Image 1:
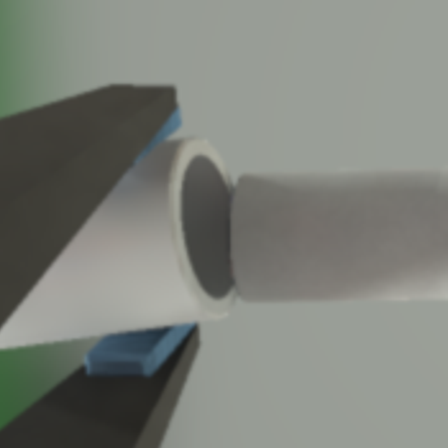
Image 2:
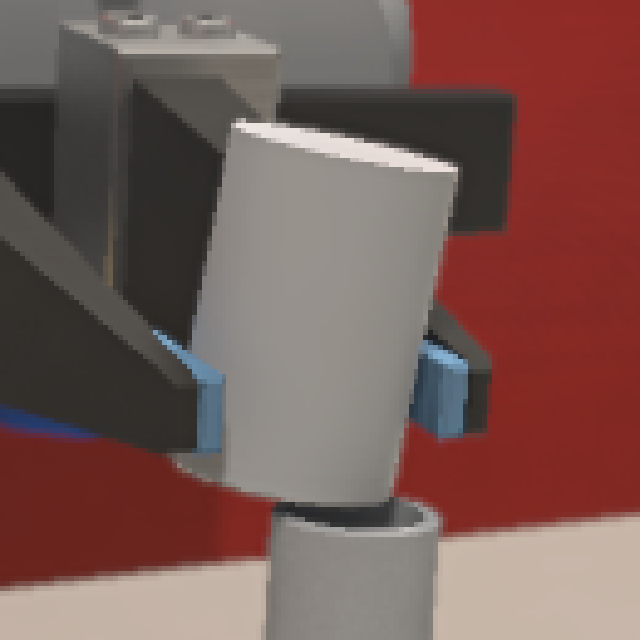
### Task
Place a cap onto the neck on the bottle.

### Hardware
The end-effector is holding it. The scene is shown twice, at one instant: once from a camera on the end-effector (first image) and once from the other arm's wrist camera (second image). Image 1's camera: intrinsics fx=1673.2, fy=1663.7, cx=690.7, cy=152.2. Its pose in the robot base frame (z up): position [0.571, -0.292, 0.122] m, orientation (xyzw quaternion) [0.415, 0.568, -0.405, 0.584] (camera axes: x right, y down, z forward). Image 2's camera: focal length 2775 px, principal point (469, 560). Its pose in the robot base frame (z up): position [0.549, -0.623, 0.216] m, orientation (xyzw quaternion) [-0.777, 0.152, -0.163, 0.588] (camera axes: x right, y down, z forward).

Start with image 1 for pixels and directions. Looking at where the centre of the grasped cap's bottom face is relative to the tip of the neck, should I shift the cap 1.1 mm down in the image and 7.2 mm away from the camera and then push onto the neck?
Not yet. Swing the cap's rear end 7° up in the image and 4° toward the camera, pivoting on its leading end. Then make that move, and guide it straight on.

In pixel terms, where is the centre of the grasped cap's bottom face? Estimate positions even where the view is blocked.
(210, 226)

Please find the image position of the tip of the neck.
(246, 237)

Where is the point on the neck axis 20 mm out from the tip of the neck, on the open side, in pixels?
(37, 242)

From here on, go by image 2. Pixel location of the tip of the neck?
(356, 511)

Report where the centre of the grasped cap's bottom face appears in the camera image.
(279, 477)

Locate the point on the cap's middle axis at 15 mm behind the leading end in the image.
(318, 282)

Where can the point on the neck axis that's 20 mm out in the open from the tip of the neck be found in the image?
(374, 243)

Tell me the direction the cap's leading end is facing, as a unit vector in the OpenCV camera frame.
[-0.21, 0.95, 0.22]

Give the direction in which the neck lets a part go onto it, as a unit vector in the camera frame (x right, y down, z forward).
[-0.07, 0.96, 0.25]

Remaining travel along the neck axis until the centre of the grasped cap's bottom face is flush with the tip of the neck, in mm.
1.2 mm

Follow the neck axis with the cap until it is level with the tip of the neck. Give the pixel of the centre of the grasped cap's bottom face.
(278, 492)

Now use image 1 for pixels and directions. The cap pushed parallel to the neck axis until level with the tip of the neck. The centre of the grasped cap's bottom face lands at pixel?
(223, 226)

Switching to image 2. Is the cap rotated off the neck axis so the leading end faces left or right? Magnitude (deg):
8° left

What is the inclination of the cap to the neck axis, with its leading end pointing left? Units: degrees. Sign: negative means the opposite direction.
8
